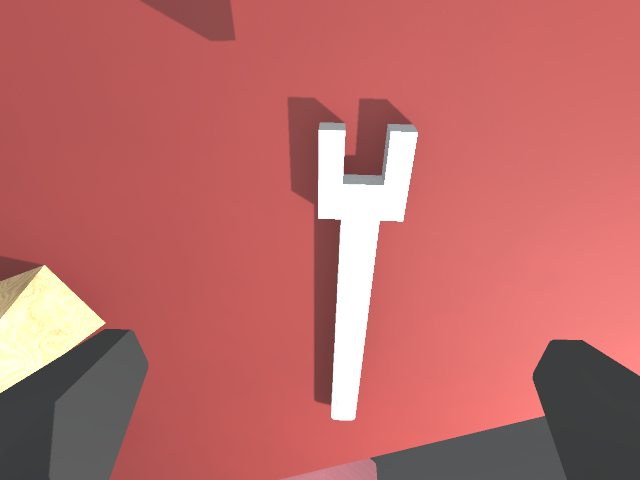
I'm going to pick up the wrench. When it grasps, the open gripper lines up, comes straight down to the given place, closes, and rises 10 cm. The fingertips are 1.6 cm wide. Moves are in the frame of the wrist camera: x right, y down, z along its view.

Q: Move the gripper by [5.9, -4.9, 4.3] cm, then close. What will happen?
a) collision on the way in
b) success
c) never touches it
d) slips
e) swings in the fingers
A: a

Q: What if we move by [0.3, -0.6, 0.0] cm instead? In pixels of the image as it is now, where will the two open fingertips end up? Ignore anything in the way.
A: [153, 323] and [553, 332]

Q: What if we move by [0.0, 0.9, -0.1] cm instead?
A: [139, 380] and [544, 392]

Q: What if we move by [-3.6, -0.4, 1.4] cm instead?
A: [48, 322] and [389, 329]

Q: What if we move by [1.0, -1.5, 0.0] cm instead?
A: [178, 292] and [580, 299]

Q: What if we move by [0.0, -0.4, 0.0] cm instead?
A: [141, 333] and [541, 342]
